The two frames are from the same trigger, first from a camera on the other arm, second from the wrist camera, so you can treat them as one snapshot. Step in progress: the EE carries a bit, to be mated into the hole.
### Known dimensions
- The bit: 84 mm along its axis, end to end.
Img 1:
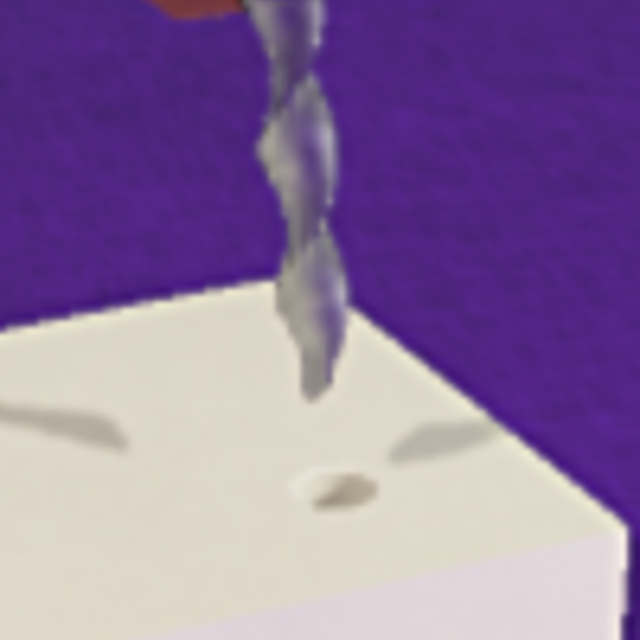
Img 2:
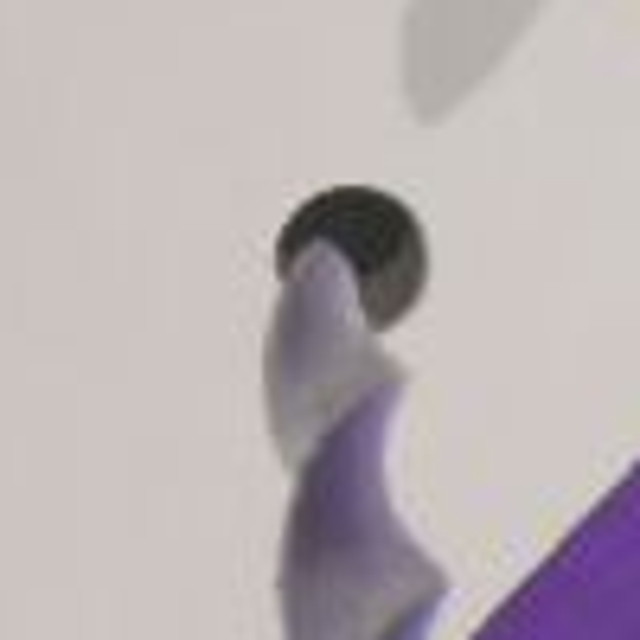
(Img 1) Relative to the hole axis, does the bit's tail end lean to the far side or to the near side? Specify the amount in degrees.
near side, 18°
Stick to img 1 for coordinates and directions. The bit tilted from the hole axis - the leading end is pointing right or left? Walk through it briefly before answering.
Leading end at (317, 377)
30 mm back along its center line: (296, 132)
If it were straight, that would be at (316, 84)
The difference has a component of 20.4 px left
At about 11.04 px/mm, that's 20.4 / 11.04 = 1.8 mm
Its tail end leans asin(1.8 / 30) = 3° that way, so its leading end points right
Answer: right
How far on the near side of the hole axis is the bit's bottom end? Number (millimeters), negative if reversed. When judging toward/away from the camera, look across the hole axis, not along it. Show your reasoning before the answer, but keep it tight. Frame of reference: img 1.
Leading end at (317, 377), hole at (332, 488)
Gap along the axis ≈ 12.1 mm
Pushed straight in, it lands at (317, 488)
Its miss has a component of 0.5 px to the far side
Scale that way ≈ 4.54 px/mm
Offset = 0.5 / 4.54 = 0.1 mm
Answer: -0.1
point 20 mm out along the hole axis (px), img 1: (333, 303)
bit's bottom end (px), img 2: (327, 302)
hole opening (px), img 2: (350, 261)
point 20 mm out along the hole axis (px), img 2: (360, 319)
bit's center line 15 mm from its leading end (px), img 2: (346, 452)
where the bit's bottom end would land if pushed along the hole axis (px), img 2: (324, 268)
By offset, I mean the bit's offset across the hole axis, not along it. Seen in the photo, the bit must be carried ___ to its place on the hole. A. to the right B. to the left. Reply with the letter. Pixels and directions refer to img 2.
A
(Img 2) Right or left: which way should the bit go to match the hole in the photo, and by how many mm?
Right, 1.5 mm
